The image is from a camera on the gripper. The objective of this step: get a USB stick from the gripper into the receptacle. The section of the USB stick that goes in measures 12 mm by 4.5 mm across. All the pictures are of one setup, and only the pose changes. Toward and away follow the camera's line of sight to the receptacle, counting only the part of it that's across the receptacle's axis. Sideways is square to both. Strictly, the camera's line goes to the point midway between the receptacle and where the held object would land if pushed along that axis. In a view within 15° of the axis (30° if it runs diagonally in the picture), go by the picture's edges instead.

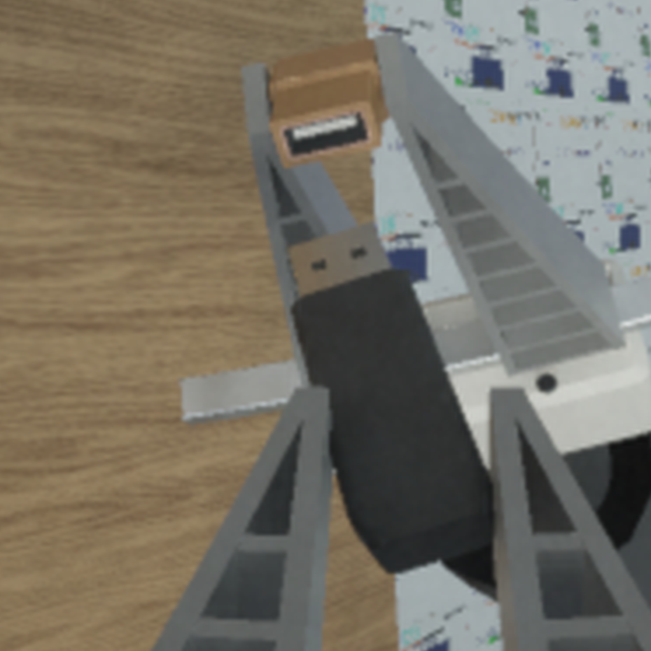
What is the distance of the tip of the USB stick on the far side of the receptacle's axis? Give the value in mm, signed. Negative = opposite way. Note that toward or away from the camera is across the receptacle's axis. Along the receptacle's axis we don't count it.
2.5
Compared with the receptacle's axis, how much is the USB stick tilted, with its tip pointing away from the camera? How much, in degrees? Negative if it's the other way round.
-8.4
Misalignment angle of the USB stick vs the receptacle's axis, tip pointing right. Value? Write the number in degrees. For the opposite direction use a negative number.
-14.3
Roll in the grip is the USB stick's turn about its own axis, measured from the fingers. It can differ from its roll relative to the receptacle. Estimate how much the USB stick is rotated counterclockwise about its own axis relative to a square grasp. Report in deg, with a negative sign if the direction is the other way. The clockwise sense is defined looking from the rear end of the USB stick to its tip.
13.6
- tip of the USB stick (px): (334, 245)
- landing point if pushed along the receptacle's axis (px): (344, 151)

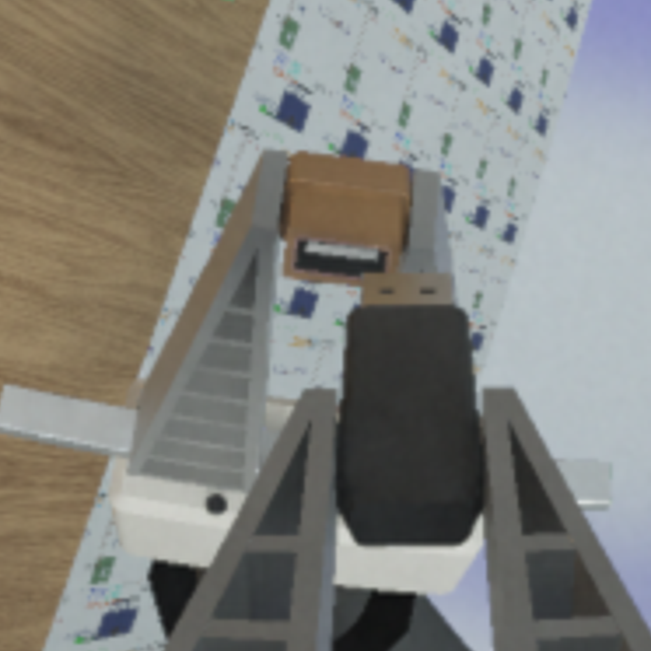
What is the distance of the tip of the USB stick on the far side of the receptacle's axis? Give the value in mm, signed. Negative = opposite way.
1.5
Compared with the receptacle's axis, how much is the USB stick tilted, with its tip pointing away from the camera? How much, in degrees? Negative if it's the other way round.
0.0
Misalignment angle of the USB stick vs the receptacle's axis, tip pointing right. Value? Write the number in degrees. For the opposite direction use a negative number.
0.0
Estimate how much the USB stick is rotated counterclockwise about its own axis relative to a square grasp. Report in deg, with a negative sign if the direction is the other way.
0.0
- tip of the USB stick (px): (407, 285)
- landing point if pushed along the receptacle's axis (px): (407, 271)

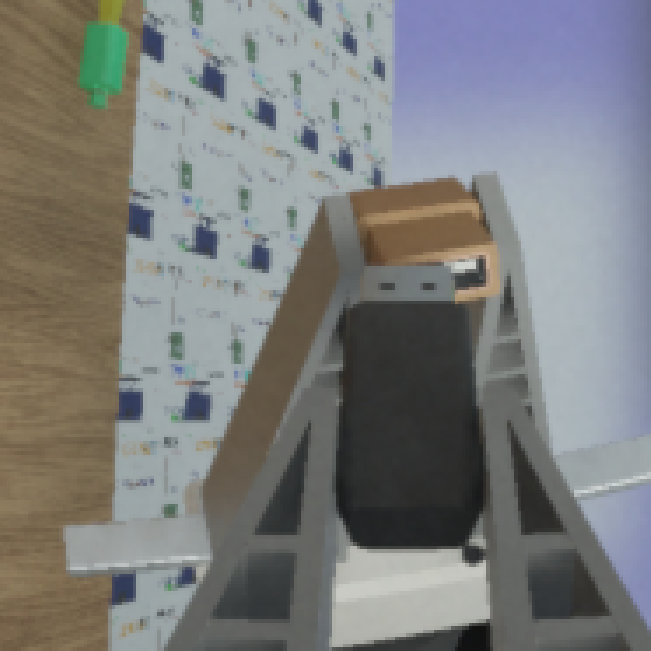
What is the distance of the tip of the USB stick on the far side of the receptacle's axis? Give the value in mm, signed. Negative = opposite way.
-3.2
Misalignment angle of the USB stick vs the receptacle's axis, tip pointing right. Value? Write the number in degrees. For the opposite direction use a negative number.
13.6
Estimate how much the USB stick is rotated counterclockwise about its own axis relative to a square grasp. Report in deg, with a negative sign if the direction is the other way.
0.0
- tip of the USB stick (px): (408, 279)
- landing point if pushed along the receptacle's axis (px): (405, 275)

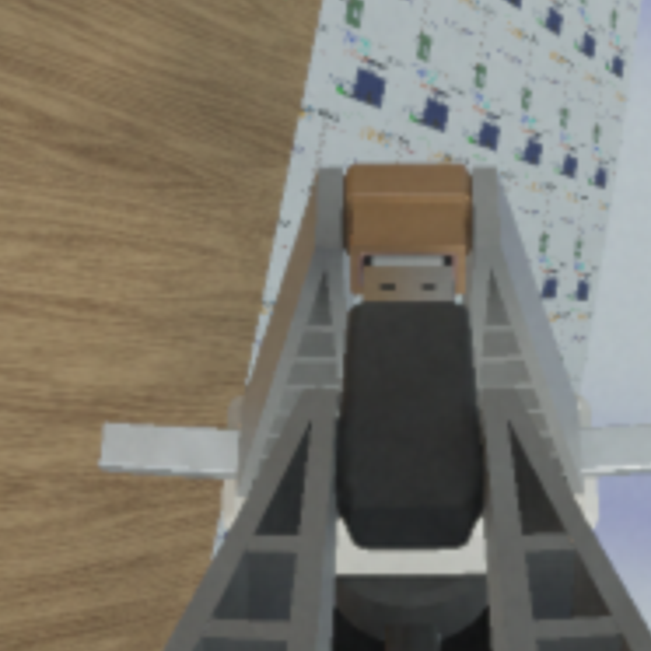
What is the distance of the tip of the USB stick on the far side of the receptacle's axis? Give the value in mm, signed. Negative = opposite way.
0.0
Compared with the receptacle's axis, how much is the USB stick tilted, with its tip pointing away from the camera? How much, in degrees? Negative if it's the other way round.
0.0
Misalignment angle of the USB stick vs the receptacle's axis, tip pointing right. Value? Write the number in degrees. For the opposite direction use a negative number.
0.0
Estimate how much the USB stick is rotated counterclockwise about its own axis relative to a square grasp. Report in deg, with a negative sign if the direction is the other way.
0.0
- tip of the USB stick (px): (408, 279)
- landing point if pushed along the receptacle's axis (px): (408, 270)

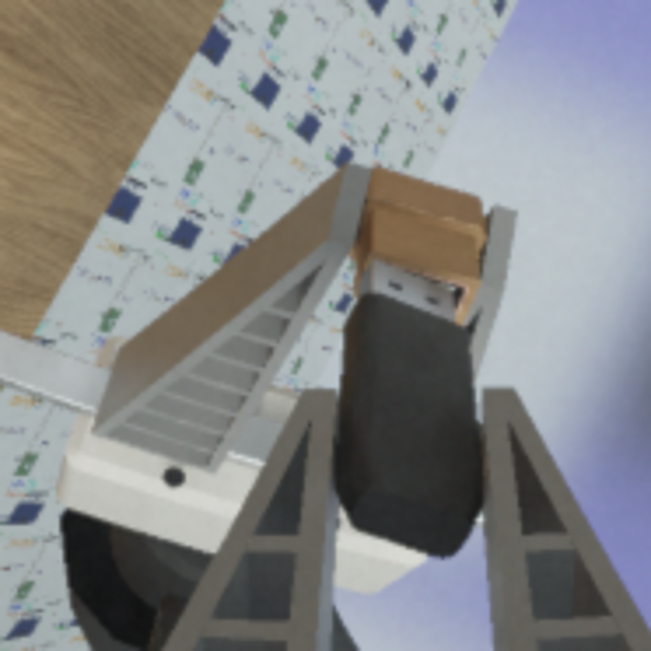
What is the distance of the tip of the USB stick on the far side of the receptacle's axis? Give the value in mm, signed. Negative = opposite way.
-0.6
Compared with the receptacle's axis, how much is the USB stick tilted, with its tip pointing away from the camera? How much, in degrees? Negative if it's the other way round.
2.0
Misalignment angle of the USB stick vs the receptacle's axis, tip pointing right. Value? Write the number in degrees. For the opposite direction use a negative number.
-0.5
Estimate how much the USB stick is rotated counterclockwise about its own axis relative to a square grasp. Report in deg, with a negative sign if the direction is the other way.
-25.9
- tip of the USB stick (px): (406, 286)
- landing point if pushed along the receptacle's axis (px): (406, 285)

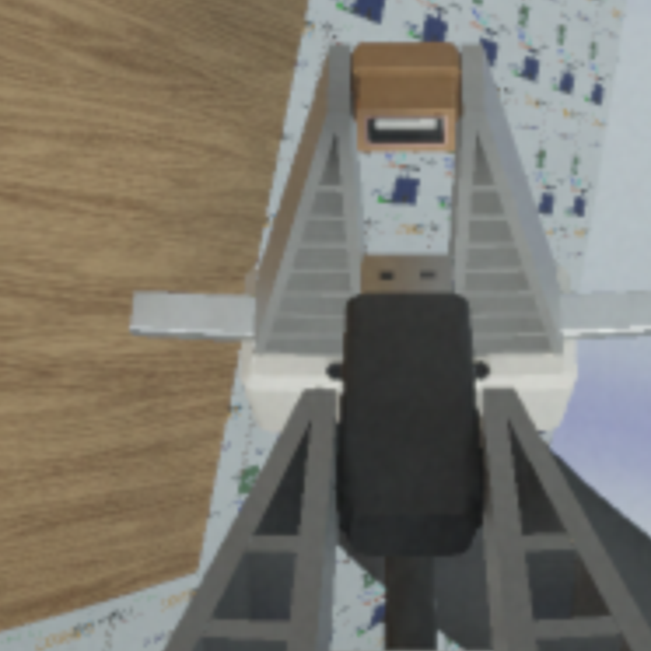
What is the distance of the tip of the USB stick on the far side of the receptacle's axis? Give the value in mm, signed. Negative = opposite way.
-0.1
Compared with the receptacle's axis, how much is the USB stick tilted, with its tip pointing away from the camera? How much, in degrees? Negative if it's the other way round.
-0.1
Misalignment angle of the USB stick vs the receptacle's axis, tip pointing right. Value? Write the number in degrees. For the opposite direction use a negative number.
-0.2
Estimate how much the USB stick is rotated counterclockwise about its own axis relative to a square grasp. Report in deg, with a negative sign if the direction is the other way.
0.0
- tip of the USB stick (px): (407, 266)
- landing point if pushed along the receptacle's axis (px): (406, 130)

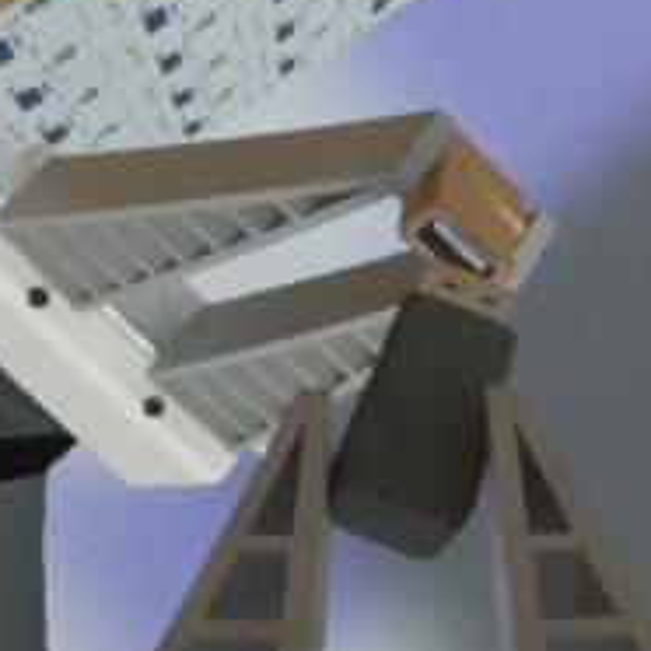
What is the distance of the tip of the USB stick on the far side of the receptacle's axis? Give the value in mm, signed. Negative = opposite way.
2.3
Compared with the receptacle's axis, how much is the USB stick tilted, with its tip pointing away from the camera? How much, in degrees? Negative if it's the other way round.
0.6
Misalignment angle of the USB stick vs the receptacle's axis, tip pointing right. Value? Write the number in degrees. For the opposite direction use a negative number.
6.9
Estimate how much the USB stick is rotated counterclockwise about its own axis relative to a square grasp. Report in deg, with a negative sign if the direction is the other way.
-21.5
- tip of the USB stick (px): (469, 286)
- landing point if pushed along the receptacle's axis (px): (470, 267)

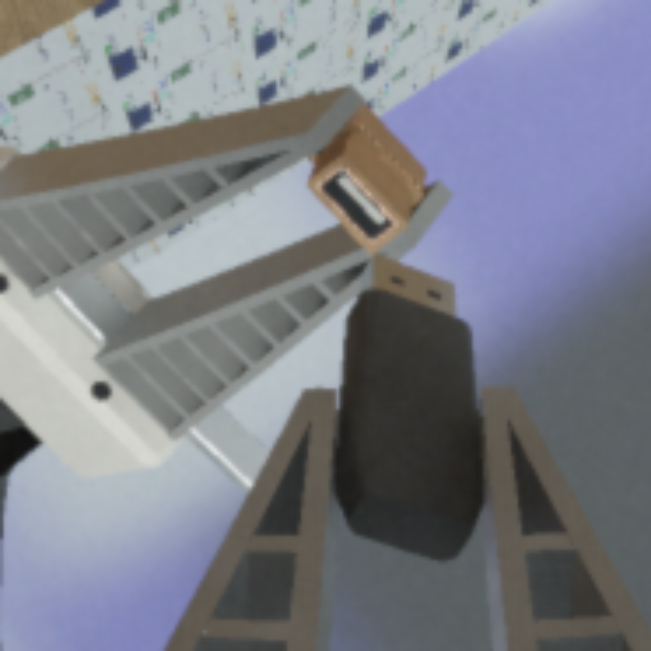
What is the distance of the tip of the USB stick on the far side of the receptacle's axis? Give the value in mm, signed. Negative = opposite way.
-3.7
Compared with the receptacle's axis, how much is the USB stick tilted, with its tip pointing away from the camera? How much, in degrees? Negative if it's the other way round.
-3.9
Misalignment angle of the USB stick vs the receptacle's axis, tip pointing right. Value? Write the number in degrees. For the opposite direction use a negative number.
-5.1
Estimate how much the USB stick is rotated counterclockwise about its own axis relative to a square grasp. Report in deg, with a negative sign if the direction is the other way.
-24.9
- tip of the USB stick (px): (408, 279)
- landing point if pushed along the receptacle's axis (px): (422, 197)
